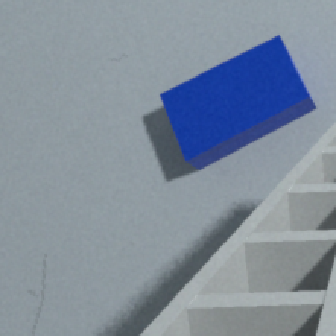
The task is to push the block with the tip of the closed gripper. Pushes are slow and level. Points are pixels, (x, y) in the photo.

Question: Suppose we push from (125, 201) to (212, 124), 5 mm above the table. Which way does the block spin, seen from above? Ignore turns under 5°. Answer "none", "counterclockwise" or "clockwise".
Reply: none
